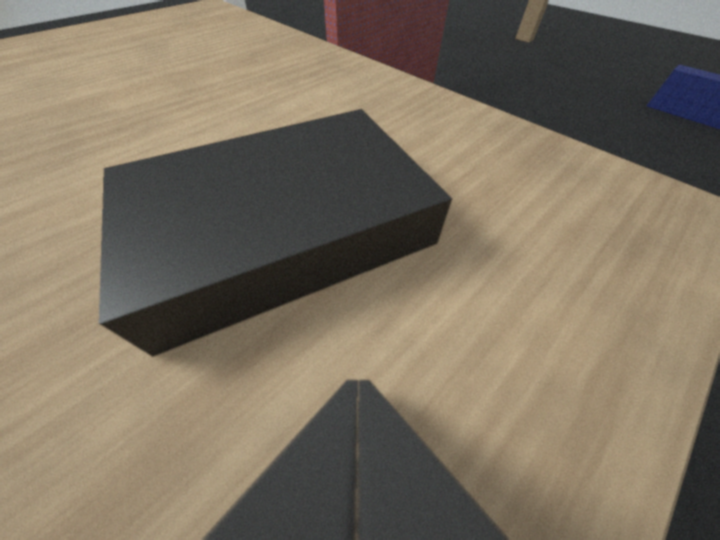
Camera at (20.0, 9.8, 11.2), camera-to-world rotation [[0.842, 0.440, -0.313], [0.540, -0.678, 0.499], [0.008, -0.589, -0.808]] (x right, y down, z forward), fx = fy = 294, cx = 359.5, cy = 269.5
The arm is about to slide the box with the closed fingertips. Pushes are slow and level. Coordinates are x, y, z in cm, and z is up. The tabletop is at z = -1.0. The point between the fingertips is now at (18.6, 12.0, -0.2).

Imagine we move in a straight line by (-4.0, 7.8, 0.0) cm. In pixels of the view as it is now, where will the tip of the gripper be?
(375, 224)

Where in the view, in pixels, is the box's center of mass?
(278, 207)

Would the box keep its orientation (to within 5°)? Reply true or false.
false

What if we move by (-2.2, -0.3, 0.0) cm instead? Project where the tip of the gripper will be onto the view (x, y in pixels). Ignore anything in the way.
(306, 369)

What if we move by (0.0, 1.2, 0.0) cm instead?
(374, 367)

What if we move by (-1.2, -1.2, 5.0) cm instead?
(284, 354)
